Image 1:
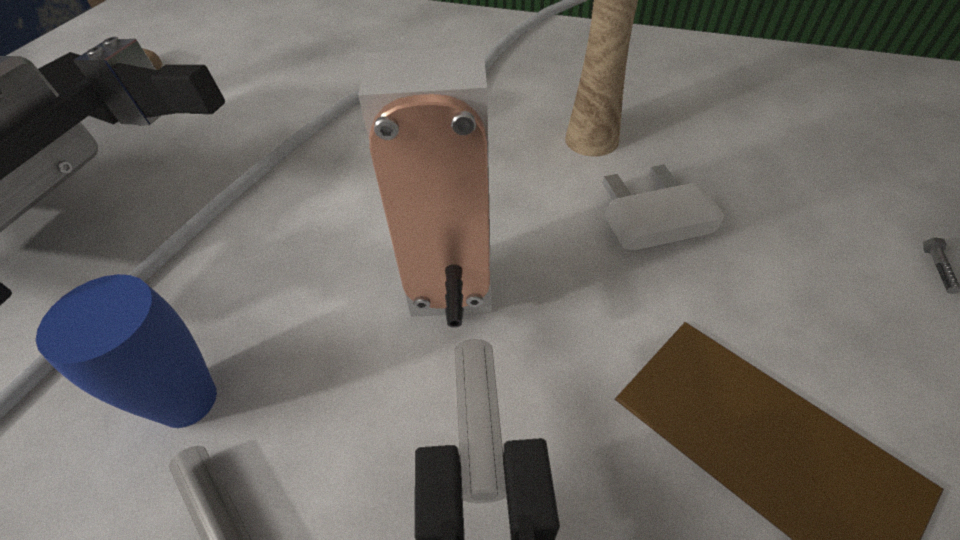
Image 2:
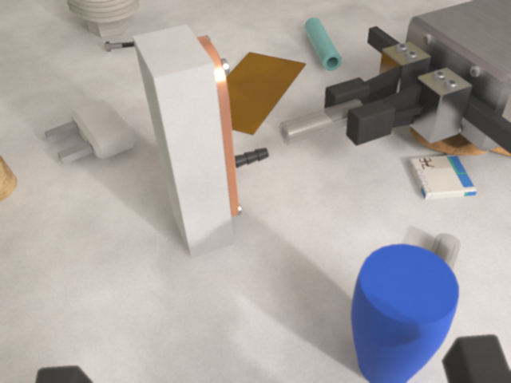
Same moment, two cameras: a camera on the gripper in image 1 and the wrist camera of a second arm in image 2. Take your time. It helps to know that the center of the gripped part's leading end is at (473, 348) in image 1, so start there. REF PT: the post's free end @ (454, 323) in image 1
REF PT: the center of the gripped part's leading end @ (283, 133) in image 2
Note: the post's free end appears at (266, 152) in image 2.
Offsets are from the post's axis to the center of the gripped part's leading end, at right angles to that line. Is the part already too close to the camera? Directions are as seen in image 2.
No
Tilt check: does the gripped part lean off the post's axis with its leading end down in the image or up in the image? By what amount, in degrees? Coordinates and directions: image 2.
1 deg down
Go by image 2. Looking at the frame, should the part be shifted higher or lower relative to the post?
Lower
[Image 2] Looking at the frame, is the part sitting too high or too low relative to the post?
Too high
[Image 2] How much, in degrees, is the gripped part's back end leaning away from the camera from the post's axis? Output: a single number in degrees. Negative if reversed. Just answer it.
1
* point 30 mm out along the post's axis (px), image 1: (456, 420)
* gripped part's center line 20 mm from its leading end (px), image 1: (478, 417)
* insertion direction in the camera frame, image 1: [-0.03, -0.77, 0.63]
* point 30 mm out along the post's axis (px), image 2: (327, 134)
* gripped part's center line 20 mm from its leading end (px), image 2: (323, 121)
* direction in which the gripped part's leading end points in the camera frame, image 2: [-0.91, 0.31, -0.26]
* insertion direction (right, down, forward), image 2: [-0.92, 0.29, -0.25]
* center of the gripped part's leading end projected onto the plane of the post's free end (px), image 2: (262, 140)
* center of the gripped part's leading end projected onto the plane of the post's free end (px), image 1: (472, 316)
